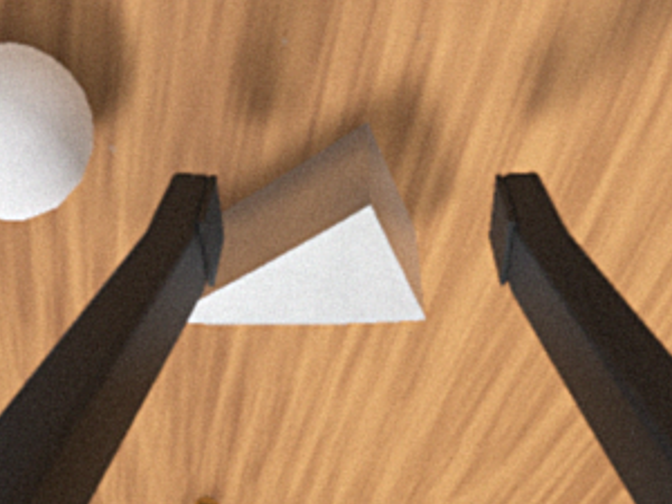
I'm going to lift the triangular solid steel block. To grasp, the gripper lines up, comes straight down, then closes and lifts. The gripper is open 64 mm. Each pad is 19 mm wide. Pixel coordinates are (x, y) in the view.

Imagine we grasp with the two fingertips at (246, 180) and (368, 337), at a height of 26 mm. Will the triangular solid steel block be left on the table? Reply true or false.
false
